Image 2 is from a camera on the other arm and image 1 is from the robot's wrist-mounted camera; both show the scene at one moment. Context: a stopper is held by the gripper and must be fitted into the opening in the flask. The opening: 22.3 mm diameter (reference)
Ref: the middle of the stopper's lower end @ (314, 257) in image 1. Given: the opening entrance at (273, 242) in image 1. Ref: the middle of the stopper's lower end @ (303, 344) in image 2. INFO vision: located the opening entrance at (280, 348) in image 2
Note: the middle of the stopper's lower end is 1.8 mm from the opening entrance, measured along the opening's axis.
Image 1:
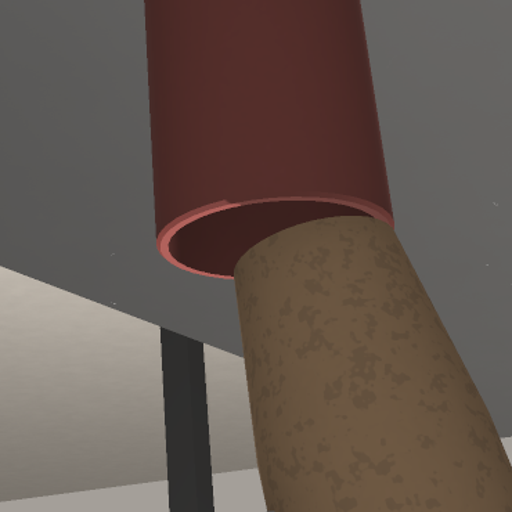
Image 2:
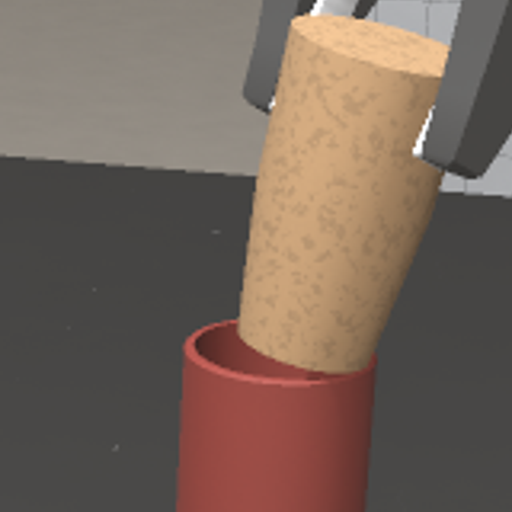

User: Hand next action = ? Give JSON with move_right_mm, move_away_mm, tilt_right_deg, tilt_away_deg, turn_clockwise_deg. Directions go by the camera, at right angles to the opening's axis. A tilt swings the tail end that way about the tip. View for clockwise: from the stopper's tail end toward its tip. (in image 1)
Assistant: {"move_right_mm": -4.0, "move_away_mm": -1.1, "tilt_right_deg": -9, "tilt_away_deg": 5, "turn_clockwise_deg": 0}
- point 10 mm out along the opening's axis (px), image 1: (282, 333)
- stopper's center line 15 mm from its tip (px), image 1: (355, 392)
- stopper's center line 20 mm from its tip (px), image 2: (343, 197)
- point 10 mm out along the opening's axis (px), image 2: (285, 274)
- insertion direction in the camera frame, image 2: [-0.04, 0.94, 0.35]
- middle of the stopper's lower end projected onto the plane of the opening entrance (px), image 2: (302, 357)
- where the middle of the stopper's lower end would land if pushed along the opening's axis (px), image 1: (312, 242)
